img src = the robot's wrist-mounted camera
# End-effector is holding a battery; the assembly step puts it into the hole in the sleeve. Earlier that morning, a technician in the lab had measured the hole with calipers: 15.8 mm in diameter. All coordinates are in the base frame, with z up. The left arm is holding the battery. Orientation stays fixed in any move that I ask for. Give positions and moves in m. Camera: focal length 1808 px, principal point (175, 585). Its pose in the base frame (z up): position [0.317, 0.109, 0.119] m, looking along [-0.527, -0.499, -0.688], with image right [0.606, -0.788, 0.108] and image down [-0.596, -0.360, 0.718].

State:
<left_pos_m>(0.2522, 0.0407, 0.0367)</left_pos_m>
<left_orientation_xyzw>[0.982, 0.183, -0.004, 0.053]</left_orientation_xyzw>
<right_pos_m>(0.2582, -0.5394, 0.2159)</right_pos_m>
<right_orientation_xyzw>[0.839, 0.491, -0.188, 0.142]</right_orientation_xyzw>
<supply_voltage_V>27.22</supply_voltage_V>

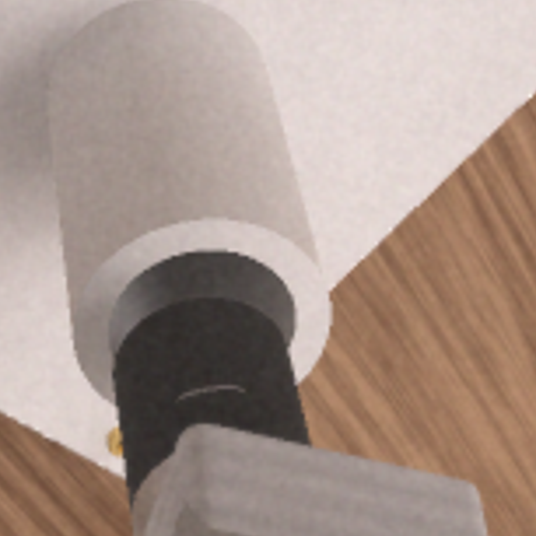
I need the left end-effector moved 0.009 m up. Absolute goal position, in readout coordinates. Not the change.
(0.2522, 0.0407, 0.0457)
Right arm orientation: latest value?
[0.839, 0.491, -0.188, 0.142]
